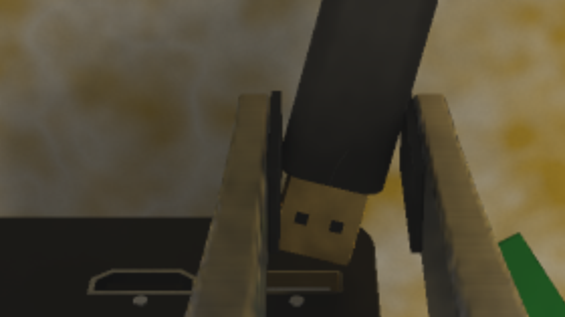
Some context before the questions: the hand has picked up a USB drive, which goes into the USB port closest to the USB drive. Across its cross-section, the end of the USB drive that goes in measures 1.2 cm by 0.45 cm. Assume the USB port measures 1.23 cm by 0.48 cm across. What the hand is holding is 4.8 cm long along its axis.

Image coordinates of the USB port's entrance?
x=297, y=282

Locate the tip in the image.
x=308, y=251

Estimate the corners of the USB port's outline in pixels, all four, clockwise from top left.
x=255, y=273, x=338, y=273, x=339, y=291, x=254, y=291

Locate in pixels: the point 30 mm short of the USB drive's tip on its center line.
x=362, y=63

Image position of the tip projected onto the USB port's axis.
x=297, y=262

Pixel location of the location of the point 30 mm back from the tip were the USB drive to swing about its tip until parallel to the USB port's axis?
x=308, y=67

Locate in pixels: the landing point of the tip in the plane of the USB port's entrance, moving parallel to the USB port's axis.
x=308, y=271

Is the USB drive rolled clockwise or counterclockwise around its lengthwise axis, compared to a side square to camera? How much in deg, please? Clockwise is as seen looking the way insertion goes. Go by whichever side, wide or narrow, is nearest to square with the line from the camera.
Counterclockwise, 7 degrees

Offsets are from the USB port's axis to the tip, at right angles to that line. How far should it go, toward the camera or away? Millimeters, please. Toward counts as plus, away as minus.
+3 mm

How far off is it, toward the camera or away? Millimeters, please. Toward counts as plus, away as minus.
-3 mm

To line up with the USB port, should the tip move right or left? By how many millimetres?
Left, 2 mm

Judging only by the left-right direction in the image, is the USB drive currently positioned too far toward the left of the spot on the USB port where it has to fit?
No

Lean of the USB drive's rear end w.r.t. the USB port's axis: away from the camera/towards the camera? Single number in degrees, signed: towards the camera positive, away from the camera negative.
-9

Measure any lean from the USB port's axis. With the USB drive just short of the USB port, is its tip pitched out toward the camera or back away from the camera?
Out toward the camera
